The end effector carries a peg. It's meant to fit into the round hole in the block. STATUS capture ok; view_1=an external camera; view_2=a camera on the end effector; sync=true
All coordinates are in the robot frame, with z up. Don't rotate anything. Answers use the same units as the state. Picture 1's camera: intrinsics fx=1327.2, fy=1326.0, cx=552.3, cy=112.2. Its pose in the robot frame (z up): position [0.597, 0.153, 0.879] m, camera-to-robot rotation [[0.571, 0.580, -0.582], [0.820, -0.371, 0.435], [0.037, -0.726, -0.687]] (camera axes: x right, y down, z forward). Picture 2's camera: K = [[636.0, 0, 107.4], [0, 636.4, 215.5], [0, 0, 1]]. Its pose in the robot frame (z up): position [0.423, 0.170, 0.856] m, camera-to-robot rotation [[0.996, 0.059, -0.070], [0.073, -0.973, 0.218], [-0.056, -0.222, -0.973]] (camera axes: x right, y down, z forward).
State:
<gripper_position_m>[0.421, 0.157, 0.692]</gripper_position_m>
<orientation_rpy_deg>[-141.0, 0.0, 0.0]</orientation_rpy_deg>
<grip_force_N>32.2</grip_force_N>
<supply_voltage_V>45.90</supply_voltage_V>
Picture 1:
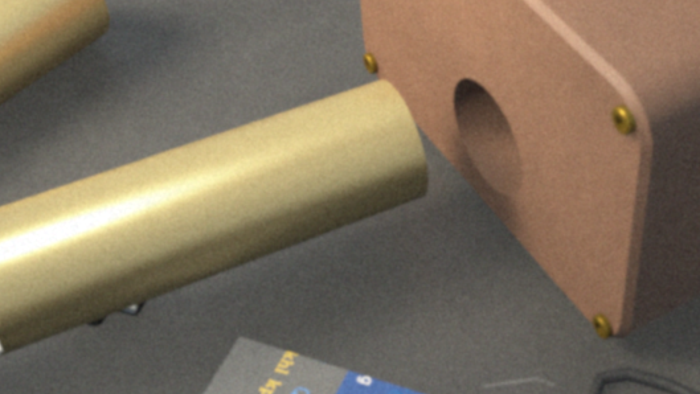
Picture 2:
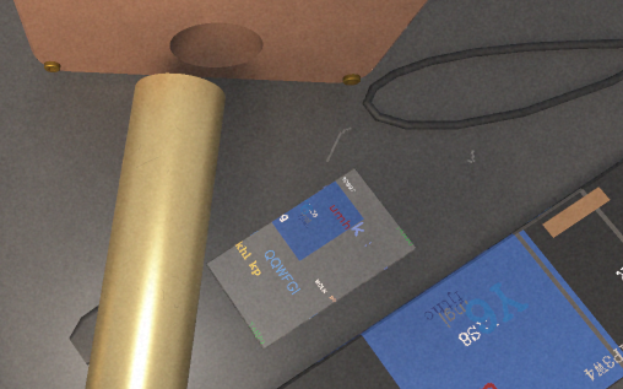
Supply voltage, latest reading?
45.90 V
